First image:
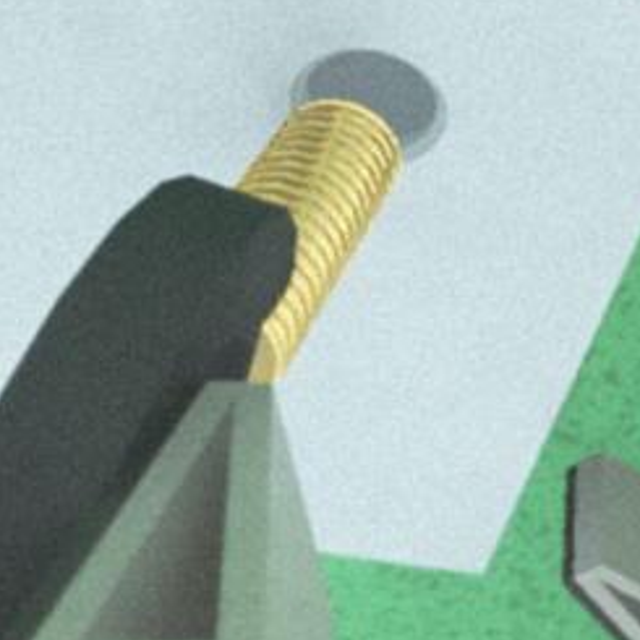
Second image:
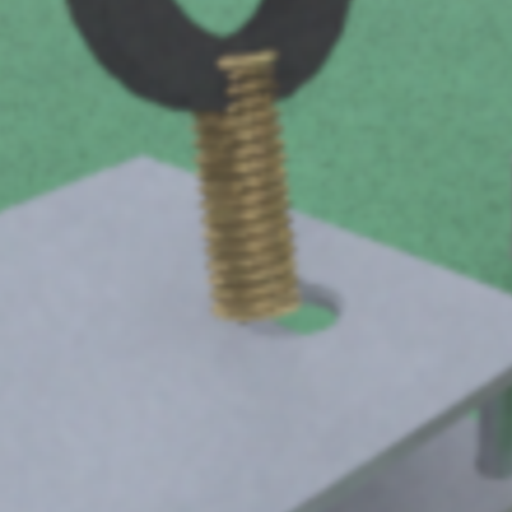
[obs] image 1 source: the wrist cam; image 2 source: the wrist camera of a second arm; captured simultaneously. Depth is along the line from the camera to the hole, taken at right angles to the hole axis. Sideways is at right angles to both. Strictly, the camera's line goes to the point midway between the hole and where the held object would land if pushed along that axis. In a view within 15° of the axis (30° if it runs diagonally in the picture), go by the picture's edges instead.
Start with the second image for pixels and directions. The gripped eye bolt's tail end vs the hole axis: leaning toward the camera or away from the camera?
away

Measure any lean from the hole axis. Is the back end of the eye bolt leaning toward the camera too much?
No

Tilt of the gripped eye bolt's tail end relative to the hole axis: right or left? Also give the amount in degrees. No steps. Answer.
left, 1°

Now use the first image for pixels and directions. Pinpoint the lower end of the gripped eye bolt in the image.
(342, 150)

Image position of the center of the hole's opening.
(369, 109)

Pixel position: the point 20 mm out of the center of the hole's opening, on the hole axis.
(325, 287)

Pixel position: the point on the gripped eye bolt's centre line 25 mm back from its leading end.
(216, 334)

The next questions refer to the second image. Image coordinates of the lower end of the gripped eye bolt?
(256, 309)

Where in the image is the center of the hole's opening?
(290, 308)

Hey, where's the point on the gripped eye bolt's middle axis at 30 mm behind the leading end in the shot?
(226, 26)

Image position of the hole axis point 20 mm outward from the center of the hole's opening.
(277, 135)

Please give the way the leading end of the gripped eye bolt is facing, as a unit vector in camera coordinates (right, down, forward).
[0.10, 0.92, 0.37]

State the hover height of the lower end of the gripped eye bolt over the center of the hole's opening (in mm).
1 mm

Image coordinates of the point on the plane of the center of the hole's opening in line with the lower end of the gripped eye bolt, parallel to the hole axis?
(257, 318)

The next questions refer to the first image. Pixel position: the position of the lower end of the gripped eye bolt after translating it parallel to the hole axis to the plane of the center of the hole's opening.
(345, 140)

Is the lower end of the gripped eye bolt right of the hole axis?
no

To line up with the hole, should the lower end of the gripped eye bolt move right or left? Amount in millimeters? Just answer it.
right, 1 mm

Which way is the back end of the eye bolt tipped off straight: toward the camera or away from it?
The back end is tipped toward the camera.

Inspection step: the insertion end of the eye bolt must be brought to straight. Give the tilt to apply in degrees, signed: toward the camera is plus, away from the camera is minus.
8°
